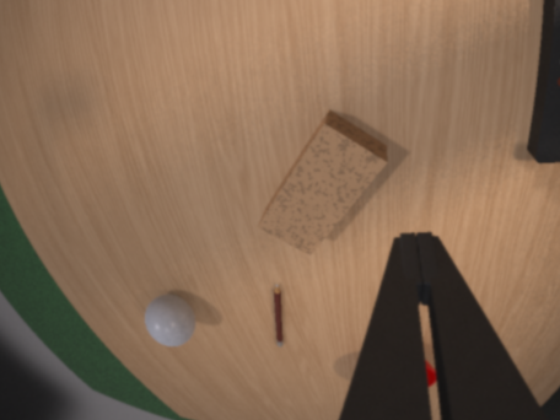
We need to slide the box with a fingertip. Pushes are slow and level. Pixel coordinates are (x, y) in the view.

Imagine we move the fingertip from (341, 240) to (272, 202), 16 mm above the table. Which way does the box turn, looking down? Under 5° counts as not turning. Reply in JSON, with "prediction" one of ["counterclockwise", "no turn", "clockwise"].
{"prediction": "clockwise"}
